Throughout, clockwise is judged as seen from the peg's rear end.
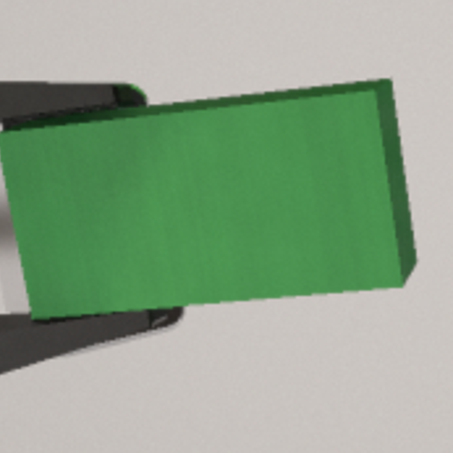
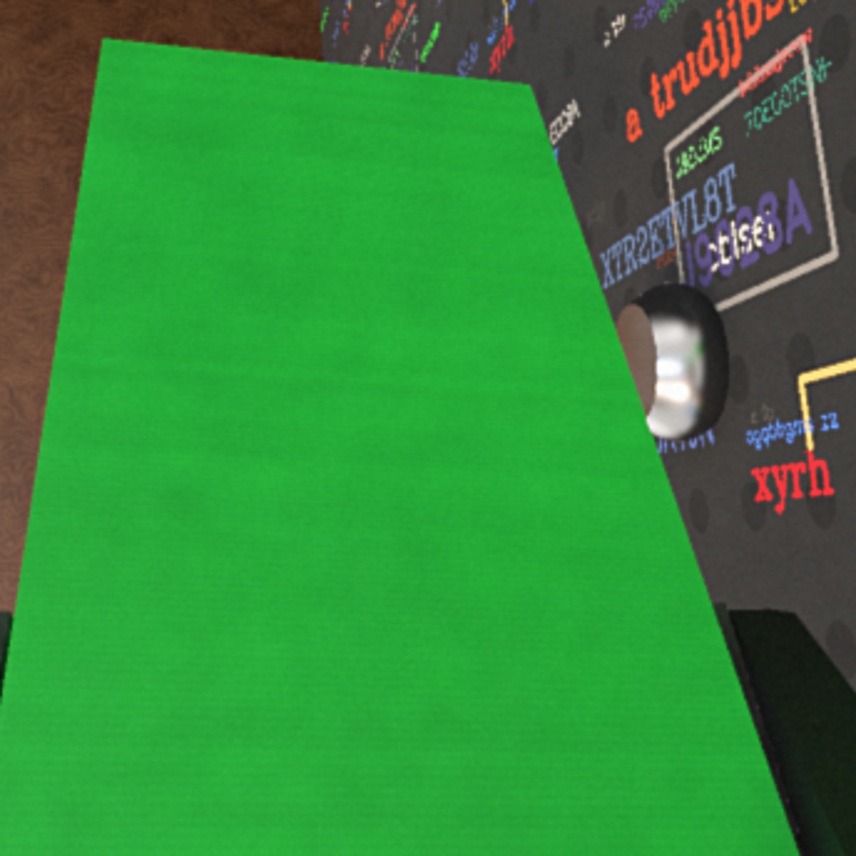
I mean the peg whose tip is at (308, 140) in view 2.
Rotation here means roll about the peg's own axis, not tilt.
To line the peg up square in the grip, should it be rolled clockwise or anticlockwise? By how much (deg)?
Anticlockwise, 7.8°

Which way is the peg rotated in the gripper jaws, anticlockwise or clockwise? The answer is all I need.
Clockwise

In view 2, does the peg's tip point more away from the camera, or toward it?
Away
